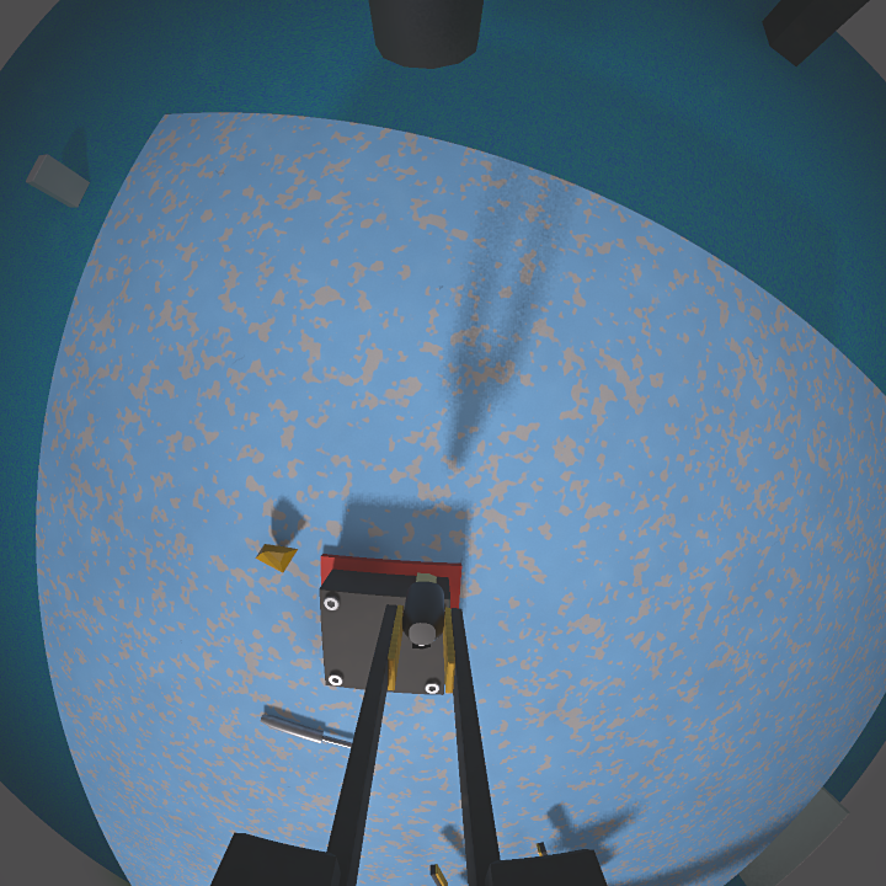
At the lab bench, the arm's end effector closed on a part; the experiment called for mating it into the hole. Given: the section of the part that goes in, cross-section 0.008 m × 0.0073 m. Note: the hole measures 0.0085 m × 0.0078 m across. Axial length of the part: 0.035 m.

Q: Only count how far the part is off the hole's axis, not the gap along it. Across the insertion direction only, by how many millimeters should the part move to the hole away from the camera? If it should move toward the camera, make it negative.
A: +31.2 mm
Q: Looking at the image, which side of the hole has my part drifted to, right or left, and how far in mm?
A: Right, 0.8 mm
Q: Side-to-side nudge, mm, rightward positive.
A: -0.8 mm
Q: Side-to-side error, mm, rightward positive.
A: 0.8 mm
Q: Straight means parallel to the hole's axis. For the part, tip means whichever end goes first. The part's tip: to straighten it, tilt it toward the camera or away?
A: Away, by 3.7°.
